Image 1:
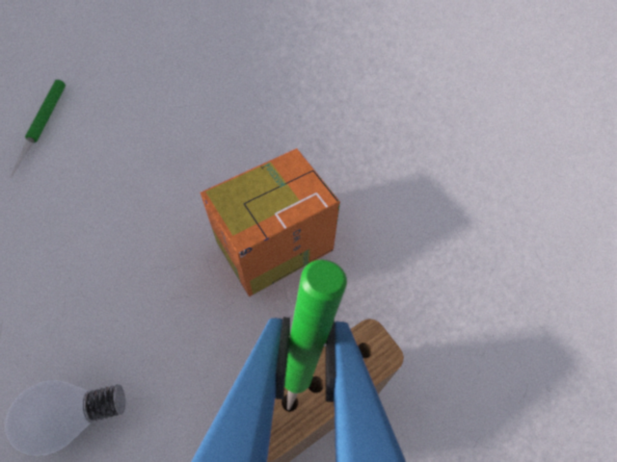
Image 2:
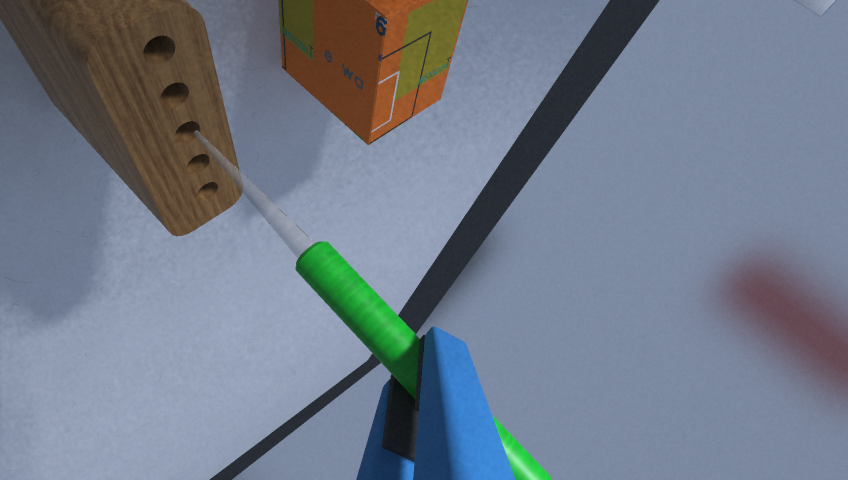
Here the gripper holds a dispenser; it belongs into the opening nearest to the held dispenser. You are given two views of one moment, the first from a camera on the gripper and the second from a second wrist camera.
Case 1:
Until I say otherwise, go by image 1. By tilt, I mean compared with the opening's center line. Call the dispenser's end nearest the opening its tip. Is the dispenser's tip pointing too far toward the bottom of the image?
Yes
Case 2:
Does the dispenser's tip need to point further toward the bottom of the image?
No
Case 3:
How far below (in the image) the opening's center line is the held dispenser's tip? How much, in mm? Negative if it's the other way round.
4.7
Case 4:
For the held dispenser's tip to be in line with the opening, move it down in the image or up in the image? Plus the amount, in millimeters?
up, 4.7 mm
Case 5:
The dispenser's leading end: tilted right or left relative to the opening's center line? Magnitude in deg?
left, 5 deg
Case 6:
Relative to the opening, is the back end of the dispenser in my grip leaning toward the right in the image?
Yes
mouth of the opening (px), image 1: (289, 402)
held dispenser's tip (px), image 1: (288, 408)
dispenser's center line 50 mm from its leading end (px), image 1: (298, 370)
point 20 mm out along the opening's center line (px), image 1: (288, 394)
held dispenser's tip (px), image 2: (195, 132)
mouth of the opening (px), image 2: (174, 95)
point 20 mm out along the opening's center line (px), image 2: (224, 144)
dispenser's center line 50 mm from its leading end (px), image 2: (337, 283)
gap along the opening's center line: 15.2 mm
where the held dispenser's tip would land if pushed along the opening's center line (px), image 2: (157, 94)
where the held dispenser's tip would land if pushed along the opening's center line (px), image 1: (289, 414)
